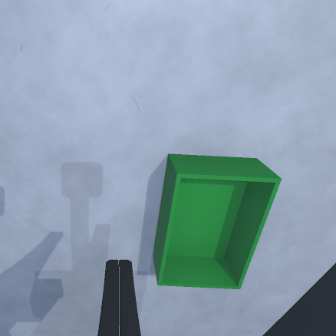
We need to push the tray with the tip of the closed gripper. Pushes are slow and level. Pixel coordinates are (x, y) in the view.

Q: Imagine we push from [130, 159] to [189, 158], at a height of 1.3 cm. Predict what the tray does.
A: It slides, and turns clockwise by about 15° (seen from above).
